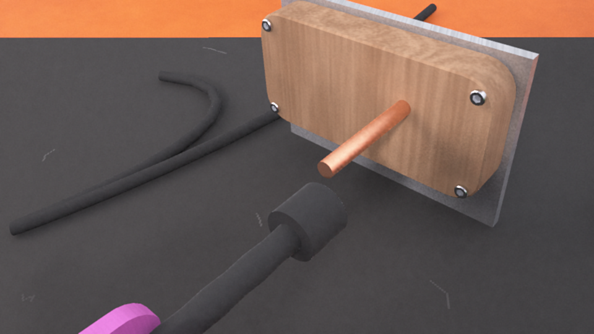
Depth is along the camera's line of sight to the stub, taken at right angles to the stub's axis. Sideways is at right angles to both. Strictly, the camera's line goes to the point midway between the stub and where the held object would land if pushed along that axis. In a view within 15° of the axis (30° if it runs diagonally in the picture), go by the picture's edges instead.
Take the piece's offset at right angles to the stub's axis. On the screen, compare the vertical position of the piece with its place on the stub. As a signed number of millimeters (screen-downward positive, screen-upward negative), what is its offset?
+8.1 mm
